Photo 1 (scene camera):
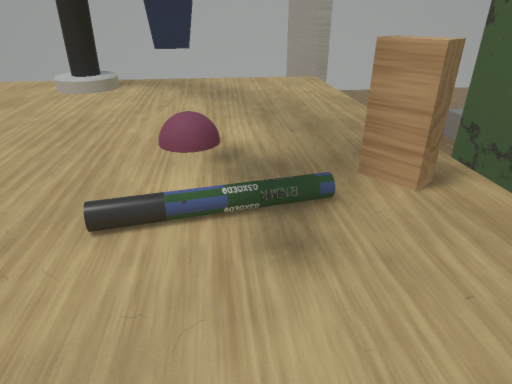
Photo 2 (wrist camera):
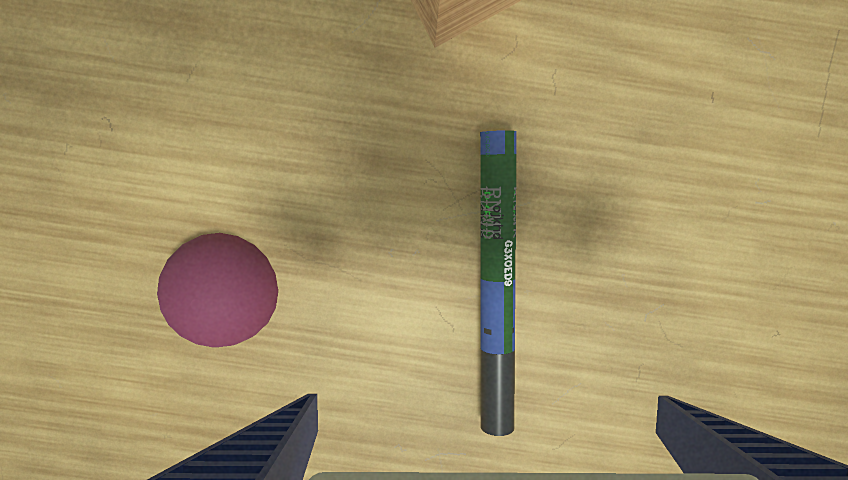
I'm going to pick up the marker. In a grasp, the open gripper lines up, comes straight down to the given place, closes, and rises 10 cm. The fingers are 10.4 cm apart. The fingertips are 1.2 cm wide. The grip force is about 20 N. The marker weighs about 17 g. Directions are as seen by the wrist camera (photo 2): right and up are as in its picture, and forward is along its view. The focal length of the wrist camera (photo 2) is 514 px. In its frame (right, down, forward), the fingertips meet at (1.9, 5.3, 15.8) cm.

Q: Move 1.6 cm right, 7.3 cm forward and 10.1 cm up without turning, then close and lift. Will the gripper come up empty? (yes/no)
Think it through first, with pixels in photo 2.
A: Open fingertips: (387, 132) and (619, 133)
Their height above the table: 0.6 cm
Way in: clear.
The fingers overlap it by 1.0 cm from their tips.
Width at the pads: 1.5 cm
Once gripped, the pads press on it head-on.
Weight: about 17 g
Center of mass: (497, 286), 6.8 cm horizontally from the middle of where it's gripped
The pads can hold that.
Answer: no
